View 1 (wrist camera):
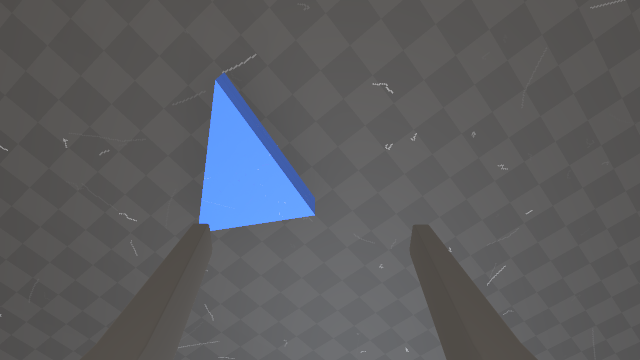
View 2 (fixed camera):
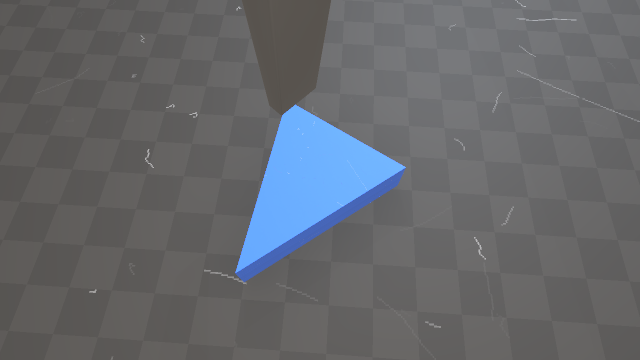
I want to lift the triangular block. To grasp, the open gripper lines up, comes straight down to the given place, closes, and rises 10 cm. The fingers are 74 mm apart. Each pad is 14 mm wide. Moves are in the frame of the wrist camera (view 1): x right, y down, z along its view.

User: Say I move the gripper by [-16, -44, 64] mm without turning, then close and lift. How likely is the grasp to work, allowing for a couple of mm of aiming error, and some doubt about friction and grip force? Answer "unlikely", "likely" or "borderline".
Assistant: borderline

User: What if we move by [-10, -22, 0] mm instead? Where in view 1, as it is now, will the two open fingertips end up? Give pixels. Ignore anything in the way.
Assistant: [184, 177] and [385, 178]
